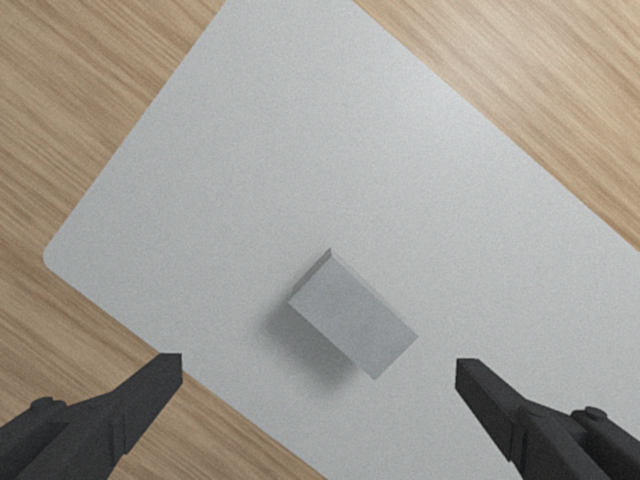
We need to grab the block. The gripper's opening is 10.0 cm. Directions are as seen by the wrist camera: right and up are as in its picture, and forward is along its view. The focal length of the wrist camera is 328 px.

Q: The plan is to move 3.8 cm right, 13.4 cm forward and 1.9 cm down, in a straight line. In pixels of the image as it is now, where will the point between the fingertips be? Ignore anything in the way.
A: (368, 326)

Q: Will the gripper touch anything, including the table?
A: No.

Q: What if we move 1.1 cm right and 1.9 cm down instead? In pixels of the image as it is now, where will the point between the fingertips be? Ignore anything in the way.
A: (347, 423)

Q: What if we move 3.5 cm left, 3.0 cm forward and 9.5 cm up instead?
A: (242, 137)

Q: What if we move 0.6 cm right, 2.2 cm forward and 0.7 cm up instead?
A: (332, 333)

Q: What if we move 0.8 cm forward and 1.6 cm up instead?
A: (318, 323)

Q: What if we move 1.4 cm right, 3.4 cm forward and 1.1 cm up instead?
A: (349, 318)
